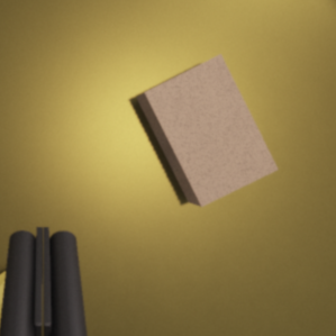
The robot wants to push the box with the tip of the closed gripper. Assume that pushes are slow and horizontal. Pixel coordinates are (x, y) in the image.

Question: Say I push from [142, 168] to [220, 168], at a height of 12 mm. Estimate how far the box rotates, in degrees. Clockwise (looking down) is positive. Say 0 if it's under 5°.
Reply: -35
